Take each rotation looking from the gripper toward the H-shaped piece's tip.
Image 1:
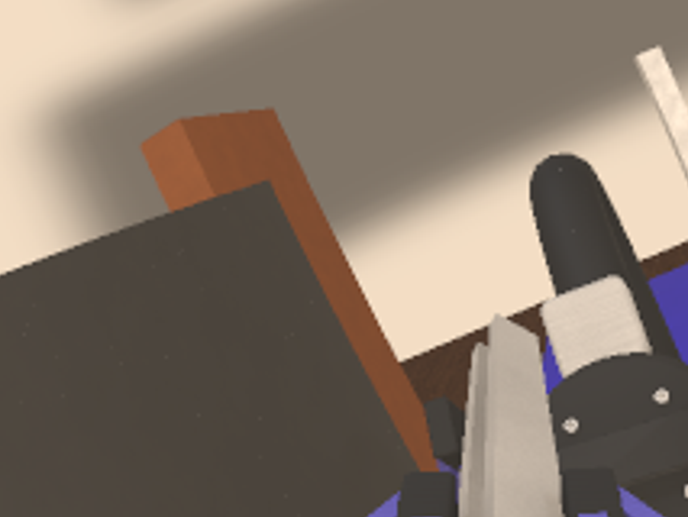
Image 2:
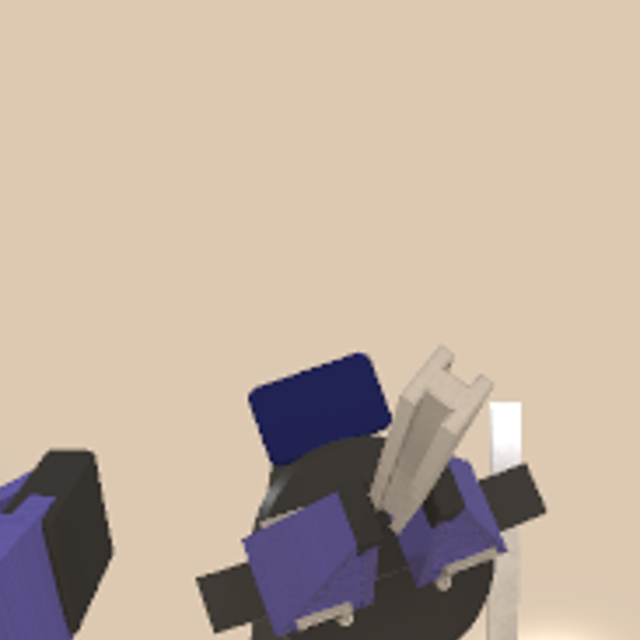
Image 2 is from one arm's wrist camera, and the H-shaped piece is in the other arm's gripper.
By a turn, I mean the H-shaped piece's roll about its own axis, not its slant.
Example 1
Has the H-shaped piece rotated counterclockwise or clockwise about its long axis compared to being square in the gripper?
clockwise
